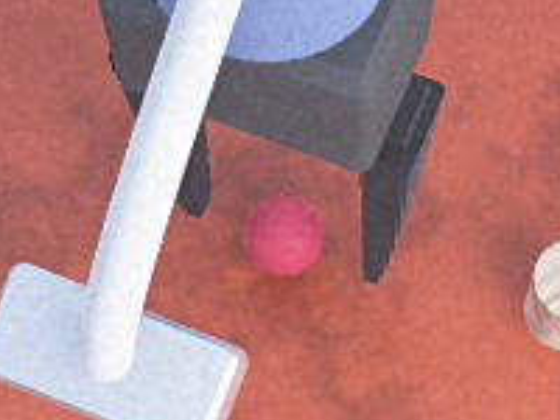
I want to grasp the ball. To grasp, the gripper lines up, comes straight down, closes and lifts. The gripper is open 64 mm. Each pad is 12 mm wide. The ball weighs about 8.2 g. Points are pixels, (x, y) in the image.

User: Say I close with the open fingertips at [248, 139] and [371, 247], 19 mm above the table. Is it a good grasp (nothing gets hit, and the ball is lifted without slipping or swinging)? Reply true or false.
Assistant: false
